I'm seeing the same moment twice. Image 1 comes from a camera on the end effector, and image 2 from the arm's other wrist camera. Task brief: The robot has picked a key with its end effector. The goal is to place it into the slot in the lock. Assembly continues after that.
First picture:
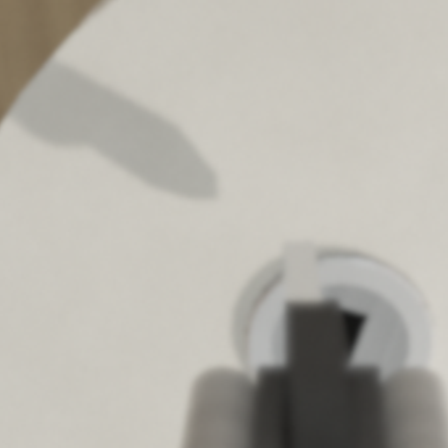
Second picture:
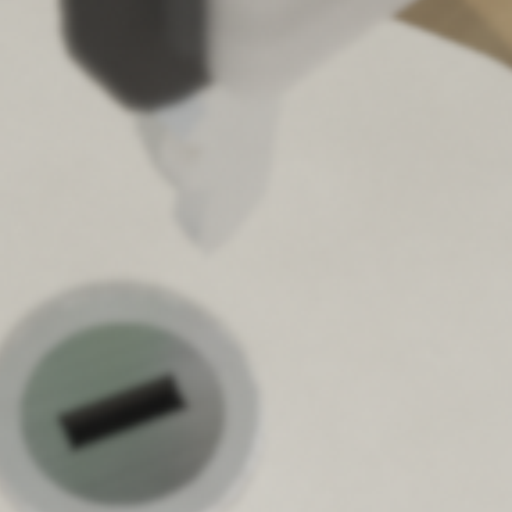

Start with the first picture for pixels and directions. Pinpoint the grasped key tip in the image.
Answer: [297, 268]
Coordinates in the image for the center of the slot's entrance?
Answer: [340, 346]
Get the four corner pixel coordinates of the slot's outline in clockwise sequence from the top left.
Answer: [340, 306], [369, 314], [341, 386], [313, 378]
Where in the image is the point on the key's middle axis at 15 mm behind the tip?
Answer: [305, 344]
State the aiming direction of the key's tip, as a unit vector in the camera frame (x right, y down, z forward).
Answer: [-0.05, -0.51, 0.86]
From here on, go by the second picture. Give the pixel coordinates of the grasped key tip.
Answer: [207, 234]
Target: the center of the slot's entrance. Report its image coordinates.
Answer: [122, 412]
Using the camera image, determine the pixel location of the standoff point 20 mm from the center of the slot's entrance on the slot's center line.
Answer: [114, 257]
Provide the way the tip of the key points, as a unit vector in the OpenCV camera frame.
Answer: [-0.06, 0.36, 0.93]
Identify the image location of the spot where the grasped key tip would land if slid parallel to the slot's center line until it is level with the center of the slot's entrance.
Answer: [204, 278]
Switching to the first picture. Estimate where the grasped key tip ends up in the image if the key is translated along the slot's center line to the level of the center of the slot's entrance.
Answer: [297, 244]
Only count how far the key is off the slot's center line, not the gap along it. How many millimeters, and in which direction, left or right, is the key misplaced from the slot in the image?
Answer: 3.9 mm, left
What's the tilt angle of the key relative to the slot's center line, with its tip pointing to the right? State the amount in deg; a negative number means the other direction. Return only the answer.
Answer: -2
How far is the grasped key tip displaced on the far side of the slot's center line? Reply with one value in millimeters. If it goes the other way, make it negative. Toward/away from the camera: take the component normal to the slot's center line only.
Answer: -11.6
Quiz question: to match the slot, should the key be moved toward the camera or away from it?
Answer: Away from it
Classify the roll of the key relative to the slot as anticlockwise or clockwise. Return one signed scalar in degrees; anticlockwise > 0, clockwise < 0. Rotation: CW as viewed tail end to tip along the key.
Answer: 18
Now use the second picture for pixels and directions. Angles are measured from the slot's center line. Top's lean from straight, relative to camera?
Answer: 2° toward the camera.
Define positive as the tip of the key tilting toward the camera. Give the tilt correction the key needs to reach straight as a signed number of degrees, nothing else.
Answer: 2
